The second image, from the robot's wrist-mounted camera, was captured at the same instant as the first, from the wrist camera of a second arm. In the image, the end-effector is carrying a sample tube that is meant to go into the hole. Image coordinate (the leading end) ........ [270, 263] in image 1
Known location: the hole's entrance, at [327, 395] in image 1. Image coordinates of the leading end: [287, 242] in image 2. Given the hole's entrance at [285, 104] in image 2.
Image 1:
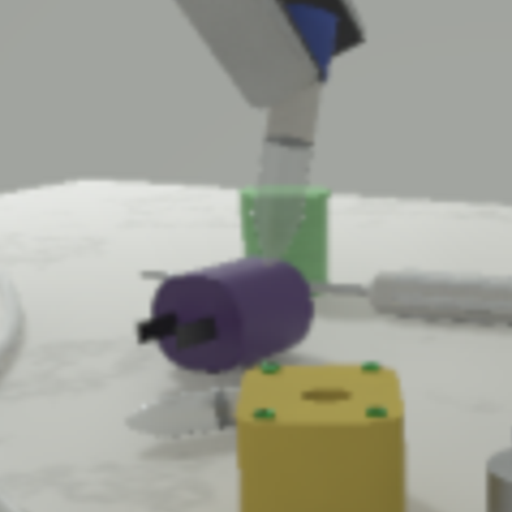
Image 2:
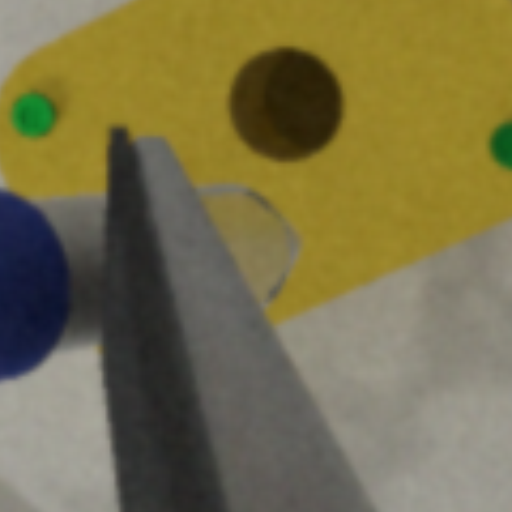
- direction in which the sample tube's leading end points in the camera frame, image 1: [-0.14, 0.99, -0.02]
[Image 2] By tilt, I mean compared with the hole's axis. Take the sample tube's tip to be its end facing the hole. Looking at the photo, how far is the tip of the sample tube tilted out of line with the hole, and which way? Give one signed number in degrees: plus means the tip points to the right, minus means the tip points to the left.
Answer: 20°
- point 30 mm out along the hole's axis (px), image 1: [323, 242]
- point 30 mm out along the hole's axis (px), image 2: [227, 116]
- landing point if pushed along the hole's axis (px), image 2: [328, 212]
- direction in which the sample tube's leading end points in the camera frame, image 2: [0.62, 0.05, 0.78]
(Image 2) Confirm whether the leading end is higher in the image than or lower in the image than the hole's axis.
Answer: lower
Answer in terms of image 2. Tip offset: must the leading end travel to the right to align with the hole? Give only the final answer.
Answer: no
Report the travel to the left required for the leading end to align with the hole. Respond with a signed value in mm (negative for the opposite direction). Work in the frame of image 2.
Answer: 3.7
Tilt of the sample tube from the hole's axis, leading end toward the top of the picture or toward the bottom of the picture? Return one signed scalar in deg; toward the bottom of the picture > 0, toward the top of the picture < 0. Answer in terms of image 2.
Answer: 1
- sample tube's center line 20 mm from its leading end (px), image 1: [285, 160]
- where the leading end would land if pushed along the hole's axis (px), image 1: [274, 395]
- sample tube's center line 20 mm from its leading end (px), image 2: [143, 262]
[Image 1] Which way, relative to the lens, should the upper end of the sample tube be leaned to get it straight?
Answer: Toward the lens
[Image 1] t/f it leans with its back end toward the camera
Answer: false
